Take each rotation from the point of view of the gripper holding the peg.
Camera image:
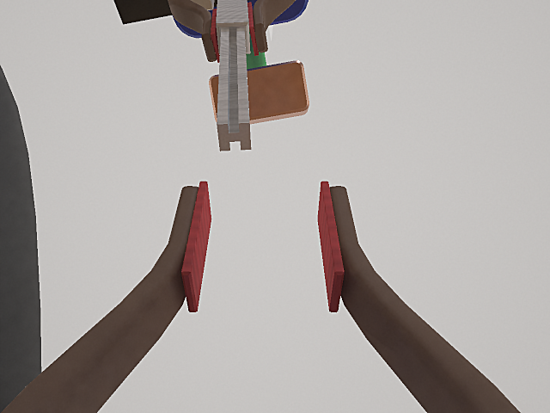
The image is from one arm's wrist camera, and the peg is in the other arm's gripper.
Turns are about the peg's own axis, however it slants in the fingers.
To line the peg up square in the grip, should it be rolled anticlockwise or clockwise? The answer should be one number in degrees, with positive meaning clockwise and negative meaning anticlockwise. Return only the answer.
+8
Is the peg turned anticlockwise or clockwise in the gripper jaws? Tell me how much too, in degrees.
8 deg anticlockwise
